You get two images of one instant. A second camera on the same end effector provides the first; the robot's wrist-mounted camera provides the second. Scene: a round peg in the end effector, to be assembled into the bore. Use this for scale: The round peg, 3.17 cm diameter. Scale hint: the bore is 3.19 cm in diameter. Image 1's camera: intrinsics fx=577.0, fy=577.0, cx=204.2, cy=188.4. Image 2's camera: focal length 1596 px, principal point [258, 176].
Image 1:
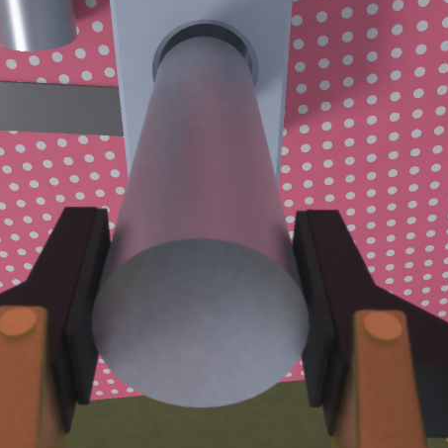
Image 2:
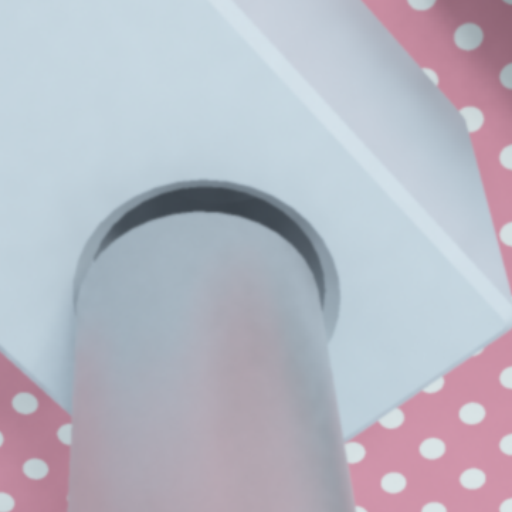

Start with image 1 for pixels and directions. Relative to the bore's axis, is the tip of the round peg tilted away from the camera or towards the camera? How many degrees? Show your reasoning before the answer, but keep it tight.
If it were straight, the round peg would be seen about 24° from end-on
It's seen about 17° from end-on
Its back end leans 24 - 17 = 7° towards the camera, so its tip points away from the camera
=> away, 7°

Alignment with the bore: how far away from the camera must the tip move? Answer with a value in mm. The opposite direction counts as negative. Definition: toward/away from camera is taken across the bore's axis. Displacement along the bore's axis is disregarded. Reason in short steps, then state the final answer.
Image 1: tip at [203, 84], bore at [205, 72]
Image 2: tip at [198, 314], bore at [206, 299]
Let g be the gap along the axis, d the offset away from image 1's camera, and s the offset to the right in image 1
s ≈ -0.4 mm
In image 1 it looks 4.1 mm out along the axis: 0.39 g + 0.92 d = 4.1
In image 2 it looks 2.0 mm out along the axis: 0.52 g - 0.62 d + 0.59 s = 2.0
Solving: g = 6.4 mm, d = 1.7 mm
=> -1.7
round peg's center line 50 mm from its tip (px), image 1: [202, 144]
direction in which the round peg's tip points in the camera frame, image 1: [0.00, -0.46, 0.89]
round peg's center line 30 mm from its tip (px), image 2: [208, 471]
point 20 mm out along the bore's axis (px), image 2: [200, 383]
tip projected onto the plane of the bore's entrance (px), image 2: [200, 288]
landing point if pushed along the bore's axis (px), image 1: [203, 77]

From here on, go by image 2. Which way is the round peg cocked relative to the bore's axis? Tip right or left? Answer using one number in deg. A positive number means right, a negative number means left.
-5

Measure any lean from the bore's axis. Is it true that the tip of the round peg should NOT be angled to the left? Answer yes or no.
yes
